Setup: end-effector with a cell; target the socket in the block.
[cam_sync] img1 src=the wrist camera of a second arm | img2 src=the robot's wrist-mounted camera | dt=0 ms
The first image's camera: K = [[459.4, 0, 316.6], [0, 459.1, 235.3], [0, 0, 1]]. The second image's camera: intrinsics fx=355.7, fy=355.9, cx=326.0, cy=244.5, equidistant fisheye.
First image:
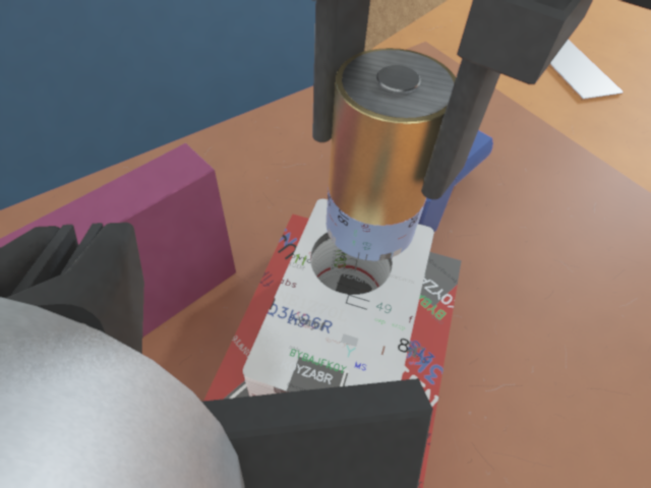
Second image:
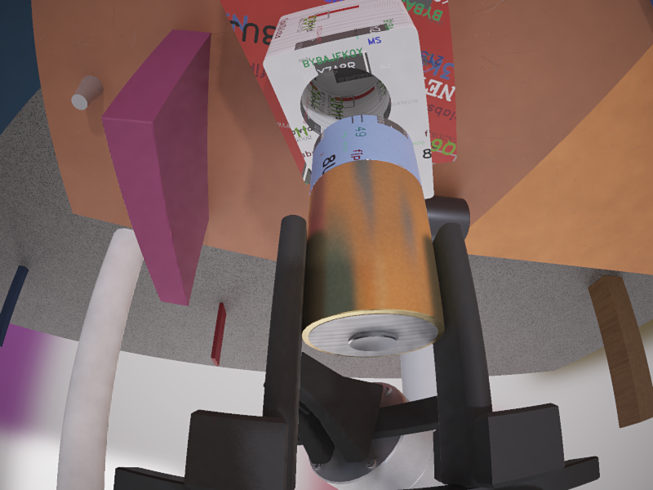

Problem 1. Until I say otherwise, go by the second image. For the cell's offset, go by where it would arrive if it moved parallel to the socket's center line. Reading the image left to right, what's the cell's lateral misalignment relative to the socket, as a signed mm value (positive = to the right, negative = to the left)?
+5 mm
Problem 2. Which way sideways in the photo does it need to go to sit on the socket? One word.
left
